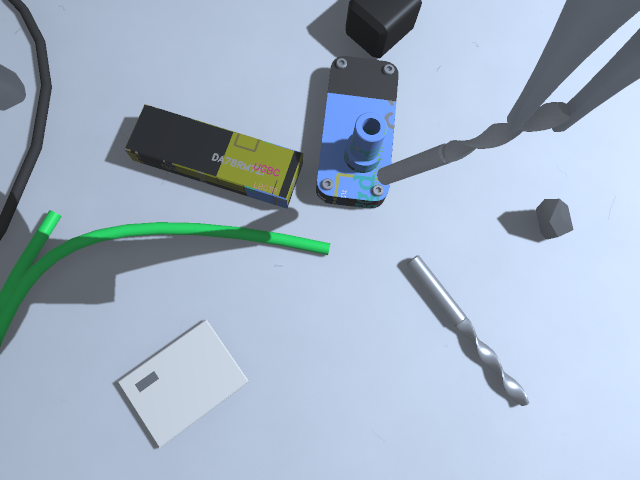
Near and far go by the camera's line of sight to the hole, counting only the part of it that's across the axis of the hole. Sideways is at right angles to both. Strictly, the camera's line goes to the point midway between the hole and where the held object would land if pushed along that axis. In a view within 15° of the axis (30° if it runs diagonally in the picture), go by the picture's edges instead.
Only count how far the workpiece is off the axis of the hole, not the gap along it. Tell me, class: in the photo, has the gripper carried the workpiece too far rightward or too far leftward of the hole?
It has carried it too far rightward.
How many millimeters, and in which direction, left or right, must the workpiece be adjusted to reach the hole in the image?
13 mm, left
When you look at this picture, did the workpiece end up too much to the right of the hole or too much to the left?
right
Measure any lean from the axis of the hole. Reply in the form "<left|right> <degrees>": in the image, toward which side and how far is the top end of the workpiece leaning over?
right 28
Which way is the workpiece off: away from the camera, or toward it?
toward
